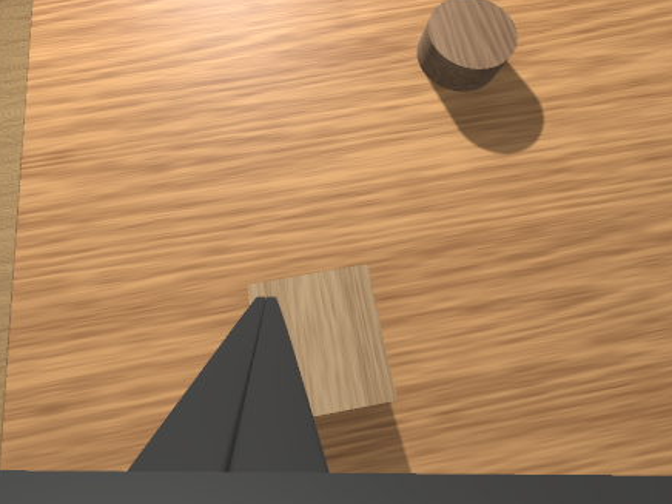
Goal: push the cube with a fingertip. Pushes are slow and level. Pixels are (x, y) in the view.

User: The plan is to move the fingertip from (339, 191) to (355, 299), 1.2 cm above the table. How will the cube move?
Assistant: It slides, and turns clockwise by about 45° (seen from above).
